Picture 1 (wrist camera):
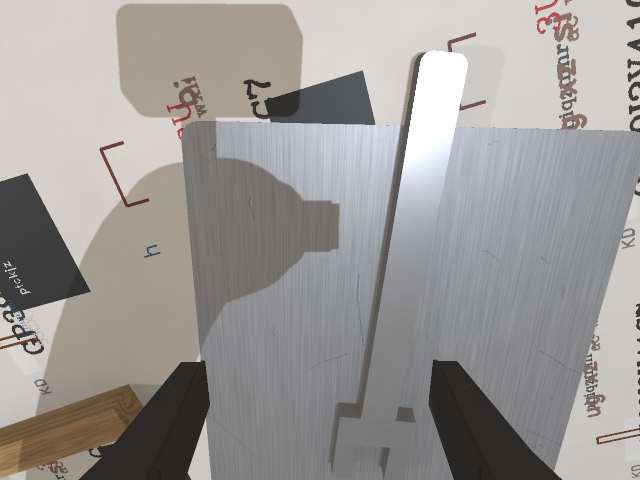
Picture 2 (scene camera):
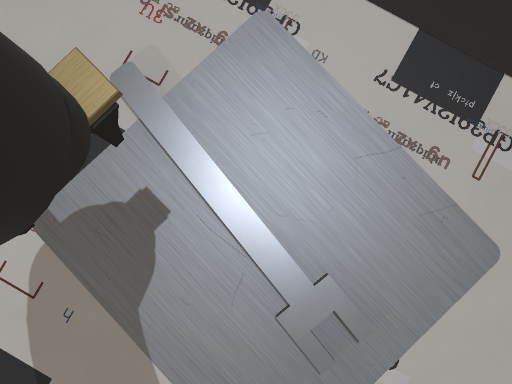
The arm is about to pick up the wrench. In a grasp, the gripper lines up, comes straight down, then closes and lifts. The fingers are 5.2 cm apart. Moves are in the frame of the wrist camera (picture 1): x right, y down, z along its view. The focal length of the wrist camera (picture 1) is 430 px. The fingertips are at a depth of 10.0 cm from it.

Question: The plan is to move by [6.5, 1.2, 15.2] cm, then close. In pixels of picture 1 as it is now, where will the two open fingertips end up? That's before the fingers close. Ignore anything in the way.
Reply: [386, 316] and [474, 316]

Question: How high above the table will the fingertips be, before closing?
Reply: 0.6 cm

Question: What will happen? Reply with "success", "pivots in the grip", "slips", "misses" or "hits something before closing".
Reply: hits something before closing

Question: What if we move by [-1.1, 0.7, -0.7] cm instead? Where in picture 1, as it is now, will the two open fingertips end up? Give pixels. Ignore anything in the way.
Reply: [151, 422] and [389, 421]

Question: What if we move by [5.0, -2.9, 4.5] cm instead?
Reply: [389, 253] and [543, 253]

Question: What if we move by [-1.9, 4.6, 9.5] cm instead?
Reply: [219, 414] and [334, 413]

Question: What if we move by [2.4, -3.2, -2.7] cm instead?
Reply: [309, 248] and [612, 247]

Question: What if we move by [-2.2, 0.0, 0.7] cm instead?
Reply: [127, 373] and [335, 372]

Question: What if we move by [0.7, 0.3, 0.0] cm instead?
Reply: [236, 395] and [458, 394]

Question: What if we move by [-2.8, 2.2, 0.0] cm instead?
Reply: [86, 477] and [308, 476]
